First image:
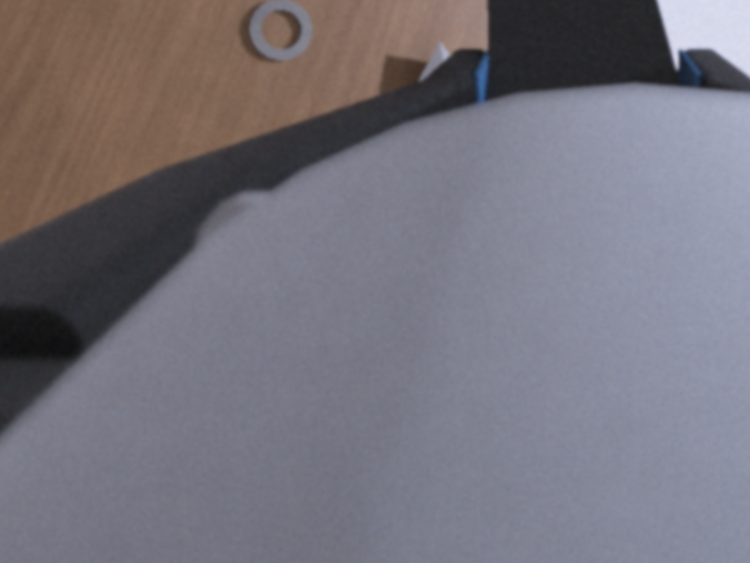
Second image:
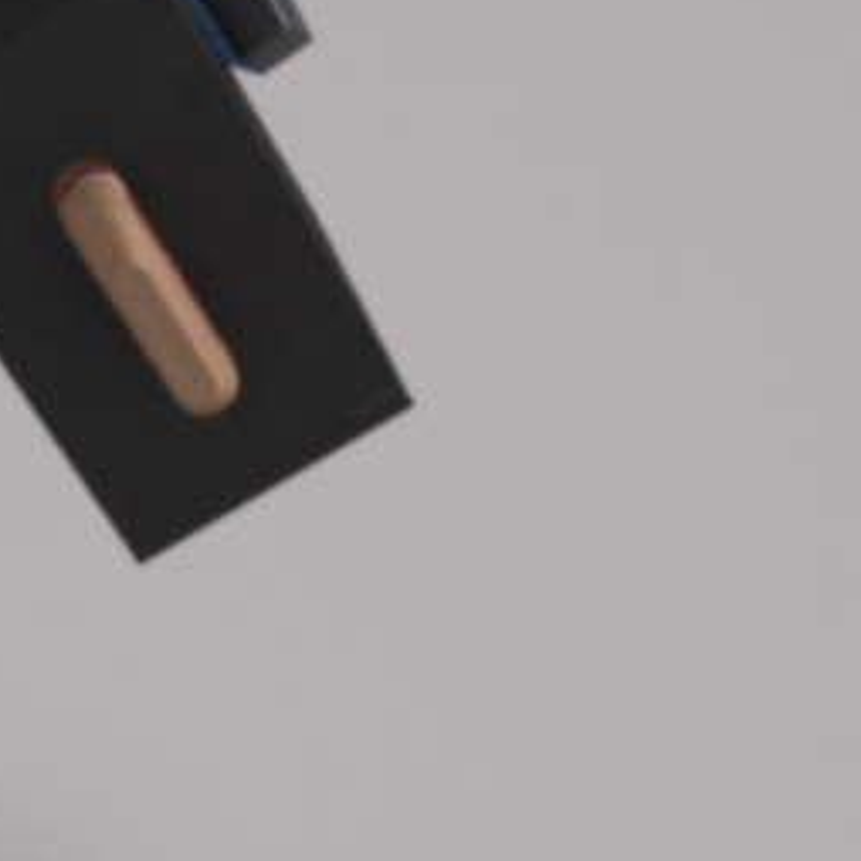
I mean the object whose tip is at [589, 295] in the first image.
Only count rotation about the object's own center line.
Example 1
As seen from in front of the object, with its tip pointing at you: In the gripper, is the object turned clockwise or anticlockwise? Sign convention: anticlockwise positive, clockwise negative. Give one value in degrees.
-4
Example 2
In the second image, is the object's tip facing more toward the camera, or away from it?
Toward
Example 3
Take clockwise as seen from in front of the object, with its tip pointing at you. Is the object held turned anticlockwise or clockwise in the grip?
Clockwise
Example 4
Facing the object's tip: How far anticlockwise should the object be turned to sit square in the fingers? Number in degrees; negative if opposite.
4
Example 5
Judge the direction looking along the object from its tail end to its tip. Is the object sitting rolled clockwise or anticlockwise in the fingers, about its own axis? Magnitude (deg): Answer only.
Anticlockwise, 4°
